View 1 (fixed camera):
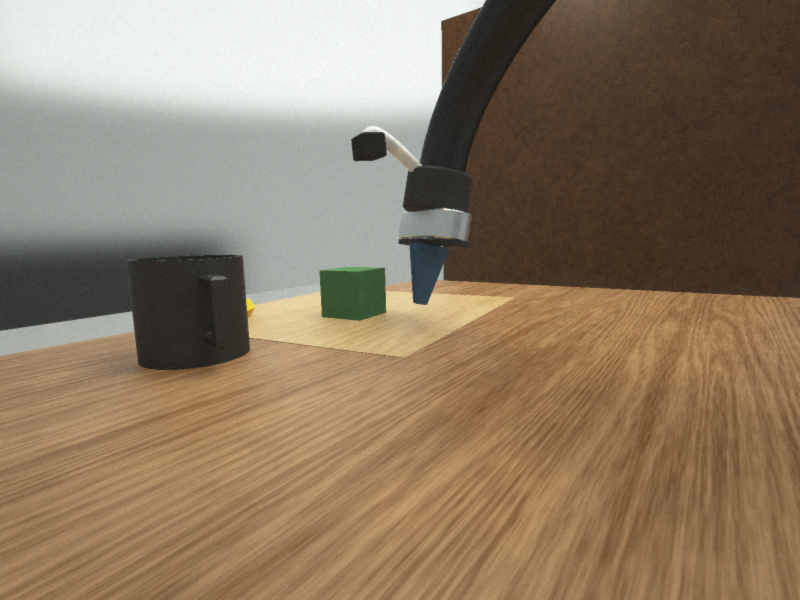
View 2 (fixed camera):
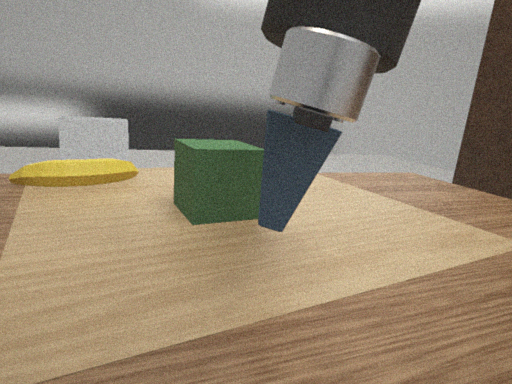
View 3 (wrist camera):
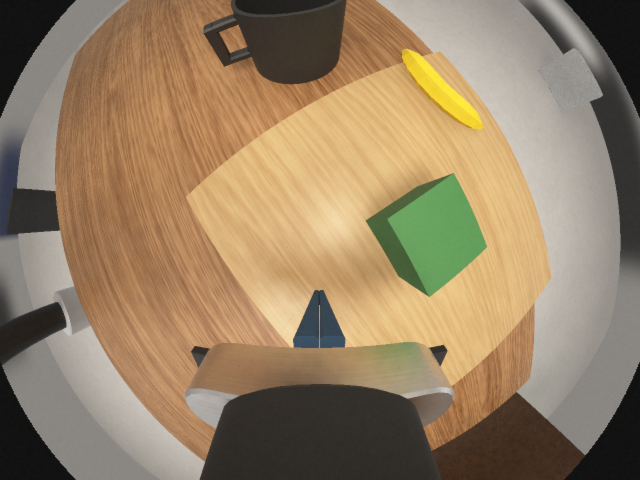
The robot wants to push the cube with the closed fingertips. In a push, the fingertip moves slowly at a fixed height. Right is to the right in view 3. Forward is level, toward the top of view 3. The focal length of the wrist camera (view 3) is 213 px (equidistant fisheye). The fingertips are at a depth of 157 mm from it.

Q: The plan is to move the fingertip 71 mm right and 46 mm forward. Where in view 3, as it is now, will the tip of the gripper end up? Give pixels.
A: (411, 237)

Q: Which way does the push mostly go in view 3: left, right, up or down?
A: right

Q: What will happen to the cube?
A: It slides along with almost no turn.

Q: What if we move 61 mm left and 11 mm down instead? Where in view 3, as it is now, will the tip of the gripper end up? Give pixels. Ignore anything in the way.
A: (246, 291)
